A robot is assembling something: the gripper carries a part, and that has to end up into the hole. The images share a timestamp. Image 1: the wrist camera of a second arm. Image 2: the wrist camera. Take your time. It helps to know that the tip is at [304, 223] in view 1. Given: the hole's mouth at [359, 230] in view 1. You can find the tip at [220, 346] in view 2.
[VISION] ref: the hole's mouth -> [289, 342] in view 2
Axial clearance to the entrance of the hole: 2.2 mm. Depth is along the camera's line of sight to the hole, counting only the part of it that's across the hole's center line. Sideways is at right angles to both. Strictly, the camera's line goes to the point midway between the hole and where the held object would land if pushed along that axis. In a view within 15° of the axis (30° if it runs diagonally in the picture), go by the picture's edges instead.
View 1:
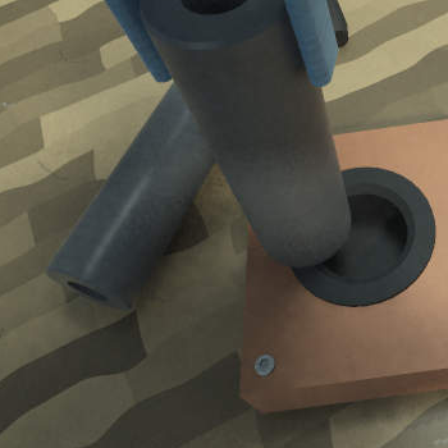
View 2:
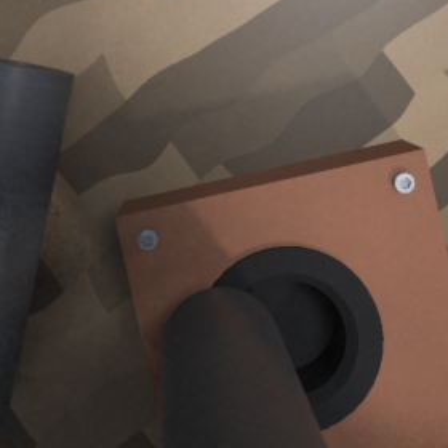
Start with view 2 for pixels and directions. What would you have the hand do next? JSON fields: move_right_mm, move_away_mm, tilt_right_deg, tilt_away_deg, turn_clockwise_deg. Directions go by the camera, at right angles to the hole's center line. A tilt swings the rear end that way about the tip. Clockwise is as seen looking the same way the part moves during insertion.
{"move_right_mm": 13.2, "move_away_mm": 2.5, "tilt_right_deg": -3, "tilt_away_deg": -1, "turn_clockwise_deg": 0}
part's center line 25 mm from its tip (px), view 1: [284, 168]
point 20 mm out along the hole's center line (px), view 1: [346, 188]
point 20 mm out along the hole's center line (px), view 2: [302, 385]
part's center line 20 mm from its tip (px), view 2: [229, 390]
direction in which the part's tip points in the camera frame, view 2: [-0.05, 0.00, 1.00]
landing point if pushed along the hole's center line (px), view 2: [220, 341]
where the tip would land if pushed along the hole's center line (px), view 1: [306, 227]

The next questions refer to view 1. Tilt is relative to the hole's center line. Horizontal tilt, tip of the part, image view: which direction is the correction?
Right
